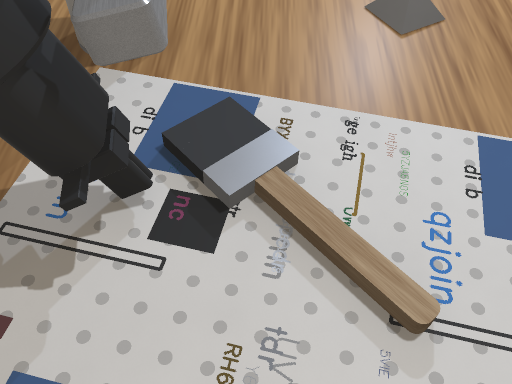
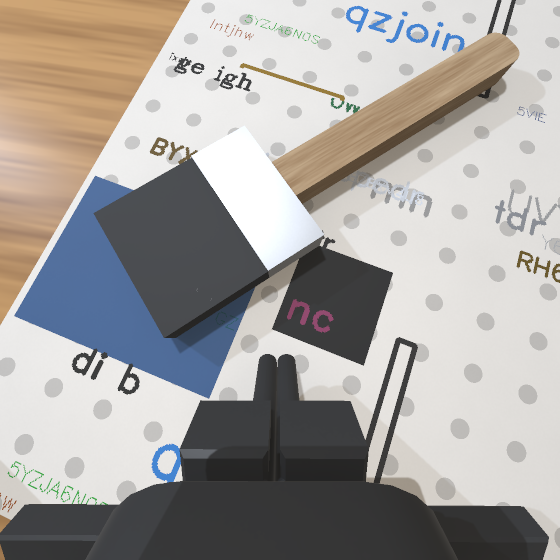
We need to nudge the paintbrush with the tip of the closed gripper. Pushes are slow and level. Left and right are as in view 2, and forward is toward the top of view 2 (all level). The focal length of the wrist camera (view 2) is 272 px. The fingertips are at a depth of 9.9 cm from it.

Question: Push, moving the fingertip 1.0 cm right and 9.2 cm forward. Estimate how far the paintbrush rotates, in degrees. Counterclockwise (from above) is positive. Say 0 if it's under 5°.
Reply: 0
